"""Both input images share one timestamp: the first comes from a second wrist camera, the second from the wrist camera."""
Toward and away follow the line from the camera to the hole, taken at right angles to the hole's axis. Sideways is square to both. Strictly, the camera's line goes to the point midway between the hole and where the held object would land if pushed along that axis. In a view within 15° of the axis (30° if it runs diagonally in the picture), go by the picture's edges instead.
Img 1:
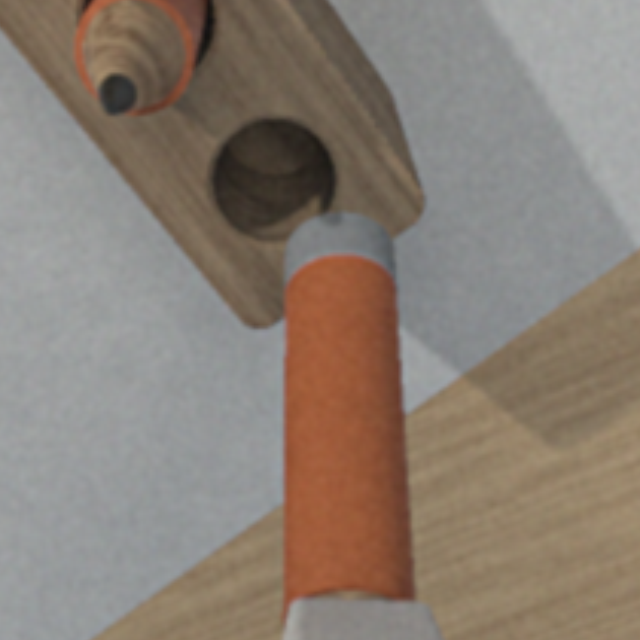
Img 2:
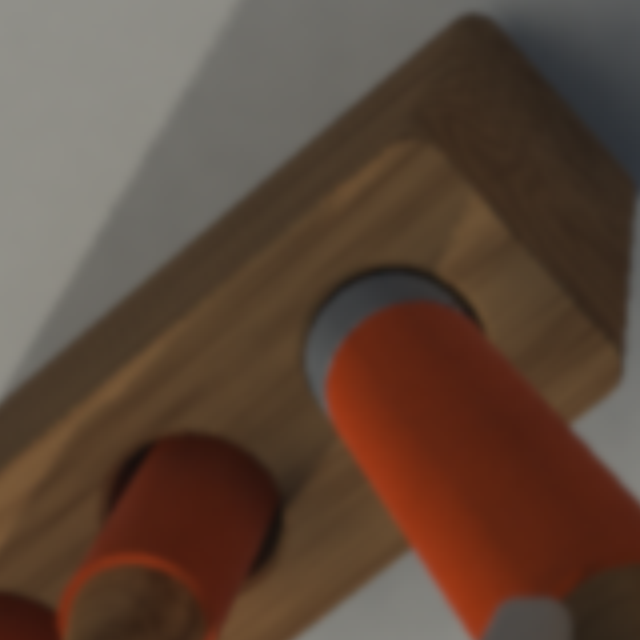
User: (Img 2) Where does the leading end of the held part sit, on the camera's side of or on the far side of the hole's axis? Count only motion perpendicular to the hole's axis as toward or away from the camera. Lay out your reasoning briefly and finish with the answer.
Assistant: Img 2: leading end at (385, 349), hole at (397, 353)
Img 1: leading end at (339, 251), hole at (274, 183)
Let g be the gap along the axis, d the offset away from img 2's camera, and s the offset to the right in img 2
s ≈ -1.4 mm
In img 2 it looks 0.0 mm out along the axis: 0.39 g + 0.92 d + 0.01 s = 0.0
In img 1 it looks 10.2 mm out along the axis: 0.29 g - 0.39 d + 0.87 s = 10.2
Solving: g = 25.1 mm, d = -10.6 mm
So: Camera's side
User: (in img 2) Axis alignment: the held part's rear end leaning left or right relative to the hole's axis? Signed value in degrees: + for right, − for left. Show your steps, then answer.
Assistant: Leading end at (385, 349)
50 mm back along its center line: (540, 549)
If it were straight, that would be at (296, 576)
The difference has a component of 219.4 px right
At about 12.24 px/mm, that's 219.4 / 12.24 = 17.9 mm
Its rear end leans asin(17.9 / 50) = 21° that way, so its leading end points left
So: +21
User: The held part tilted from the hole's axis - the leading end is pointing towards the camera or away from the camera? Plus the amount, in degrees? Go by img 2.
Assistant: 9° away
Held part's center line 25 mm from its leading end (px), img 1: (342, 369)
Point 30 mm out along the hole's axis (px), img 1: (274, 242)
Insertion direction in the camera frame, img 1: [0.00, -0.55, 0.83]
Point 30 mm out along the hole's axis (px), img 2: (357, 459)
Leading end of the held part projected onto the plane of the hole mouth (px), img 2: (416, 271)
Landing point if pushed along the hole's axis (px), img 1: (333, 201)
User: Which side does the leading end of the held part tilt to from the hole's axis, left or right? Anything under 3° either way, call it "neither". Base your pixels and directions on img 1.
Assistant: neither
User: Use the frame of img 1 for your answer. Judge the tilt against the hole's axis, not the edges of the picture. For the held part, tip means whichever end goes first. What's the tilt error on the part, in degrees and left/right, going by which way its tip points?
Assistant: 2° right
